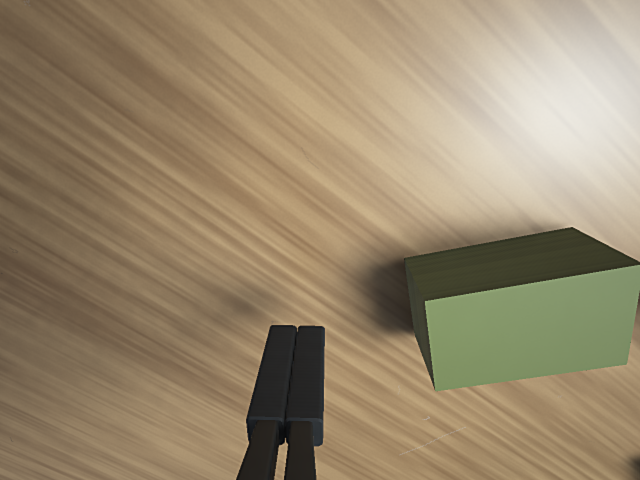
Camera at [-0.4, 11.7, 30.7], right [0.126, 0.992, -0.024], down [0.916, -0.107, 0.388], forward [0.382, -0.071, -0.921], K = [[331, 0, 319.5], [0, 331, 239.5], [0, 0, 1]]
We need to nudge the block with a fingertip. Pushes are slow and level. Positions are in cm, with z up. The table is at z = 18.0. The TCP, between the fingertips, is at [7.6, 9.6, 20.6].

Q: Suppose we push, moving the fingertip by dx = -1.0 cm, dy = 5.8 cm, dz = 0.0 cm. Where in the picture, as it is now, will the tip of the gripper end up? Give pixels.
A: [456, 298]

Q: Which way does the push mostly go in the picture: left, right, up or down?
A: right

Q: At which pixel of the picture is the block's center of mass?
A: [505, 306]

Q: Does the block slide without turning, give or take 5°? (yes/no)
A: no

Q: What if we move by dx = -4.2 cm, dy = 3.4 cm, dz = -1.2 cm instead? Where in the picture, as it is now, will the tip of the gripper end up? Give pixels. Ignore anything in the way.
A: [378, 211]

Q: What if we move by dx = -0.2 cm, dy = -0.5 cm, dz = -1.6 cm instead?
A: [289, 308]

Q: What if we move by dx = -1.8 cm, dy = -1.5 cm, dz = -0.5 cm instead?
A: [251, 291]

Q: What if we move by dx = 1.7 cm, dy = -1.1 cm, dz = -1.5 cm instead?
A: [282, 347]

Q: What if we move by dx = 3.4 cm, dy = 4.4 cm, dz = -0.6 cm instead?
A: [414, 383]
